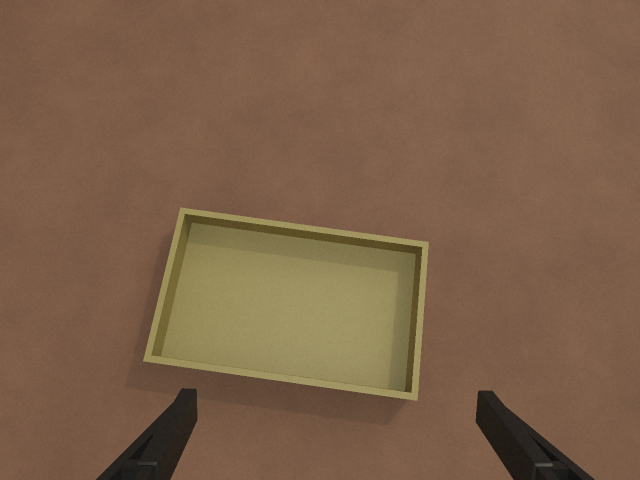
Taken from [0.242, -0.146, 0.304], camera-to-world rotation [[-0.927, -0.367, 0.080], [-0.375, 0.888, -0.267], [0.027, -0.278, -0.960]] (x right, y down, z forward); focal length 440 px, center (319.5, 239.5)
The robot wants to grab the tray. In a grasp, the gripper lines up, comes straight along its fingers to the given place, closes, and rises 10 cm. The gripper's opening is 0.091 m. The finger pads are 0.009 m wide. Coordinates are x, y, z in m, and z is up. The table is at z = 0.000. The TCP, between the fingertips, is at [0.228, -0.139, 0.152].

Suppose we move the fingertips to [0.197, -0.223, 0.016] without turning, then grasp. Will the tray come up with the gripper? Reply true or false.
true

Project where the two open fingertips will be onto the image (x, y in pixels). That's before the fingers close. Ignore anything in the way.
[346, 281] and [481, 283]

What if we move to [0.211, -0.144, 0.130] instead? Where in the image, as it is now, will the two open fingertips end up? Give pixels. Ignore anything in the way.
[260, 405] and [503, 406]

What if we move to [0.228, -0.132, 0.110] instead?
[215, 411] and [434, 412]

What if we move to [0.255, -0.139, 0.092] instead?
[177, 371] and [375, 372]

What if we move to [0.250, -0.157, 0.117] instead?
[189, 333] and [407, 335]

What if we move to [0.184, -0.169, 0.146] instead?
[356, 368] and [615, 370]

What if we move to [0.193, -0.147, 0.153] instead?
[307, 424] and [588, 425]

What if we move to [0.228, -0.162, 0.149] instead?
[229, 336] and [492, 338]

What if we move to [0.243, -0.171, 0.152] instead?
[201, 295] and [462, 298]
